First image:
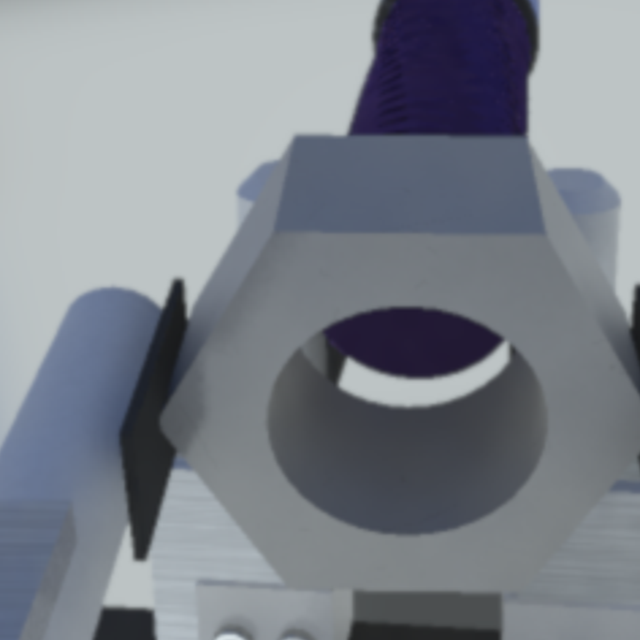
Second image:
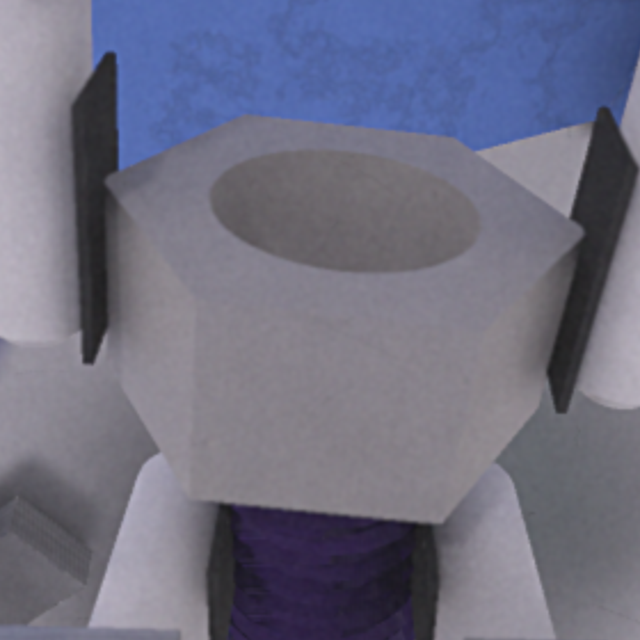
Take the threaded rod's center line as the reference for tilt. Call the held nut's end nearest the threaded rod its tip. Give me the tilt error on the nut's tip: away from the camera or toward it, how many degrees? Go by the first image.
Away from the camera, 1.5°
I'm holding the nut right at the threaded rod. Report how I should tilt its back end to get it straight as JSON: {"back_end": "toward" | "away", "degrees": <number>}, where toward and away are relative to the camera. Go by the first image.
{"back_end": "away", "degrees": 1.5}
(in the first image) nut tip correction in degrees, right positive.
4.7
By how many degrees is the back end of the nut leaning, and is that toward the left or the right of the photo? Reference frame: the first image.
4.7°, toward the right.
